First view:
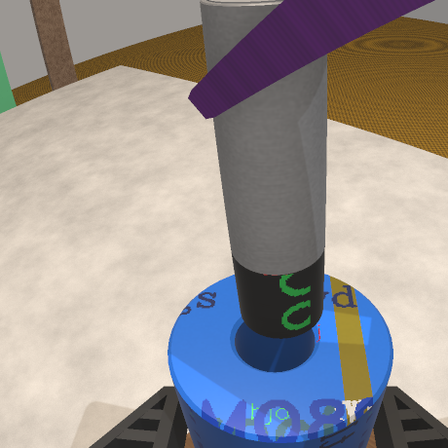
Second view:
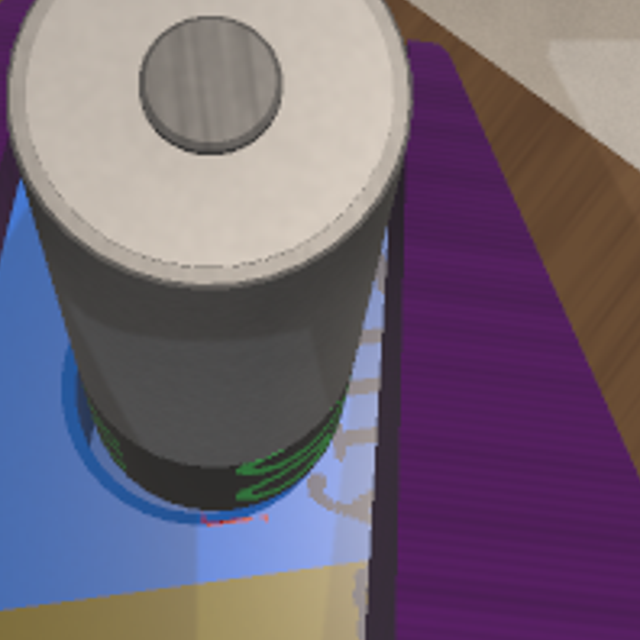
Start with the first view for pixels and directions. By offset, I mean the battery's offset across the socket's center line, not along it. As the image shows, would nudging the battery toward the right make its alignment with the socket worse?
Yes
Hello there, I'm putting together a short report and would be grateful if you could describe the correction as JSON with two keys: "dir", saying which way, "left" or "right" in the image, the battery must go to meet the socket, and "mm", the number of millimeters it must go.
{"dir": "left", "mm": 1.6}
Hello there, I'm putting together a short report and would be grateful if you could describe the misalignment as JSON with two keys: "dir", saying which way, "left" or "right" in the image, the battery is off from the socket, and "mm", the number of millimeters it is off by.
{"dir": "right", "mm": 1.6}
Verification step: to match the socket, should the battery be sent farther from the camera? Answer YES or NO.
NO
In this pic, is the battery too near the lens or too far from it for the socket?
Too far
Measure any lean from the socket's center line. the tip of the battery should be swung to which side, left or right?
left
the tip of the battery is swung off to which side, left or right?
right
